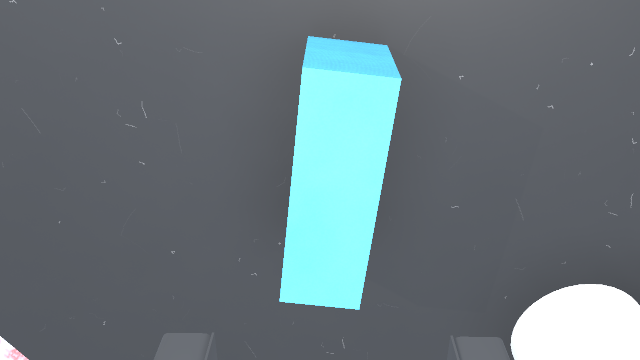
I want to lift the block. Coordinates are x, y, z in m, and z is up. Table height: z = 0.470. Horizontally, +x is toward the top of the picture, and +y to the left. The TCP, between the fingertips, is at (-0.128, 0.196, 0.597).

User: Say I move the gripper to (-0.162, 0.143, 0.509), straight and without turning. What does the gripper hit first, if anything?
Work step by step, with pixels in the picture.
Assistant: Path of the gripper's tip: (331, 354) to (453, 263)
Height above the table: 0.127 m to 0.039 m
After 0.094 m, a finger hits the block at (338, 280).
Answer: The block

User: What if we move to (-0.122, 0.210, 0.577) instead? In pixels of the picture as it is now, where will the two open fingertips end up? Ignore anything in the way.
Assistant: (177, 284) and (385, 287)

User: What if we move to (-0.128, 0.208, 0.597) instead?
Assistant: (168, 352) and (398, 355)
